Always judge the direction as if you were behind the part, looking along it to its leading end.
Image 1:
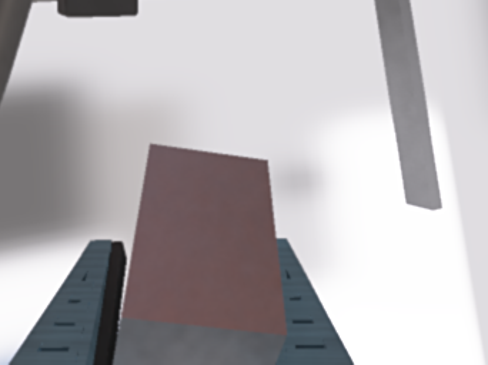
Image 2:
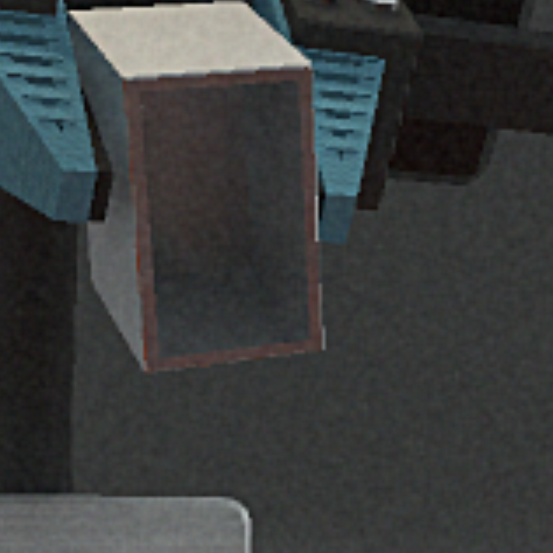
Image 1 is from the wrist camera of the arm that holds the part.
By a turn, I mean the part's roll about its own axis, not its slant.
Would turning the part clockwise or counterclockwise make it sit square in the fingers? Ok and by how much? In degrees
11.0 degrees counterclockwise
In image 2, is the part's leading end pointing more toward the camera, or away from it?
Toward
